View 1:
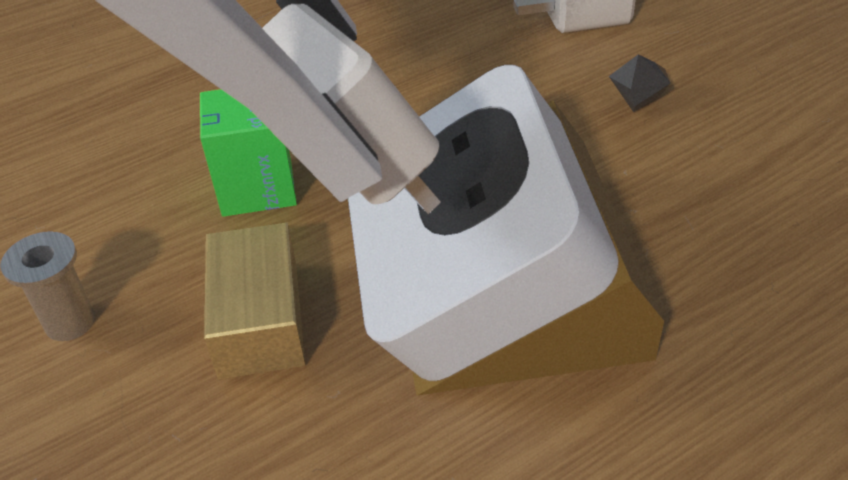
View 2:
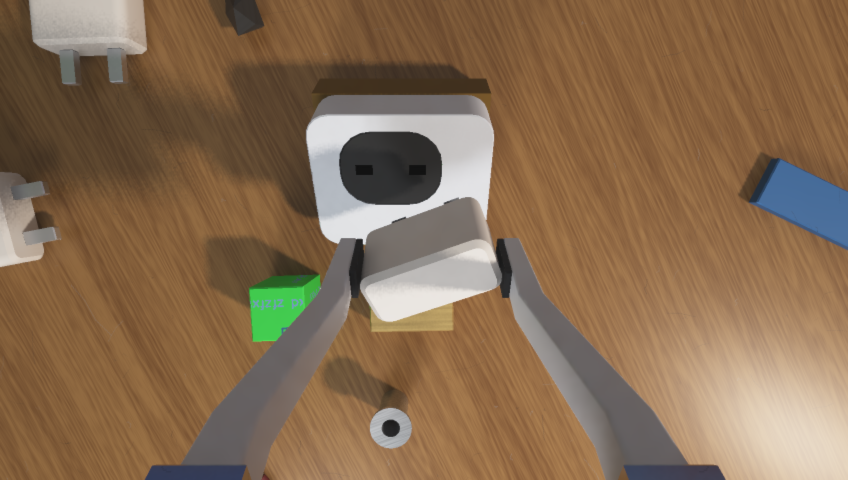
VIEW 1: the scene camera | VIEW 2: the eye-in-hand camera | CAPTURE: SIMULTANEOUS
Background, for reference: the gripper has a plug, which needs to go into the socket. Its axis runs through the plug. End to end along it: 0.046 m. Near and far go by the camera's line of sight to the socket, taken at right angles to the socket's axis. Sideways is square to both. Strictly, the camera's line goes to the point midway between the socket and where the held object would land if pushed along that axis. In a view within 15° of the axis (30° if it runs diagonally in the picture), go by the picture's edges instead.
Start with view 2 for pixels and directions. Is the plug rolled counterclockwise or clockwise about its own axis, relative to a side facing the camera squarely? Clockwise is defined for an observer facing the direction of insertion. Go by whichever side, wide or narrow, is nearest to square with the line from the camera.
counterclockwise
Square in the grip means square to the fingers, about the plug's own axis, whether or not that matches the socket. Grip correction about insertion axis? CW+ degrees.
+22°
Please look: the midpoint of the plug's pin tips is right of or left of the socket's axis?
right
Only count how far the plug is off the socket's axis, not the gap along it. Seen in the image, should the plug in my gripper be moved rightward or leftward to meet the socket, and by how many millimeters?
Leftward, 15.2 mm
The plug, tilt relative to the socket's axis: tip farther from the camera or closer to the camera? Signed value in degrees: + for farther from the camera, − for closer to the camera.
+3
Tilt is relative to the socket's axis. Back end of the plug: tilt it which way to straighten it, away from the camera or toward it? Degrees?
Away from the camera, 3°
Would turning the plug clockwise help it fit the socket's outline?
Yes.
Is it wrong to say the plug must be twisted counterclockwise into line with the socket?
Yes
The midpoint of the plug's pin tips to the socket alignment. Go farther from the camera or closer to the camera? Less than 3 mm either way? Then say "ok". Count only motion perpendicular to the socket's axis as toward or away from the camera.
closer
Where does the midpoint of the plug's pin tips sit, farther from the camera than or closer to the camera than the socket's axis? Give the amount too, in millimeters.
farther, 8.6 mm
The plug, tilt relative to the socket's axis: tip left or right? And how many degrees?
left, 1 deg
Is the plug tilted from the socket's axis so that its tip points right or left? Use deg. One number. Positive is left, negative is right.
+1
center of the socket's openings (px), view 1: (467, 168)
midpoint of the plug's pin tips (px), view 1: (408, 183)
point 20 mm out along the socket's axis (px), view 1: (426, 121)
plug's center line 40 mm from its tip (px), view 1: (312, 74)
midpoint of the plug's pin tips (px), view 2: (426, 212)
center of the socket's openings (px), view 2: (390, 170)
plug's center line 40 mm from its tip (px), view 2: (430, 274)
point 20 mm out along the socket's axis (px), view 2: (387, 195)
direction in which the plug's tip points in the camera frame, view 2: [-0.03, -0.55, 0.84]
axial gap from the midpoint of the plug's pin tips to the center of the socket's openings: 17.7 mm
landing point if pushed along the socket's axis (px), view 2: (426, 190)
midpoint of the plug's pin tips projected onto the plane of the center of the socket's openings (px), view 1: (447, 222)
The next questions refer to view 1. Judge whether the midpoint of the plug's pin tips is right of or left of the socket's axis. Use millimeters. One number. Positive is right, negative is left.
-13.7
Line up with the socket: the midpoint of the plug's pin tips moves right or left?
right
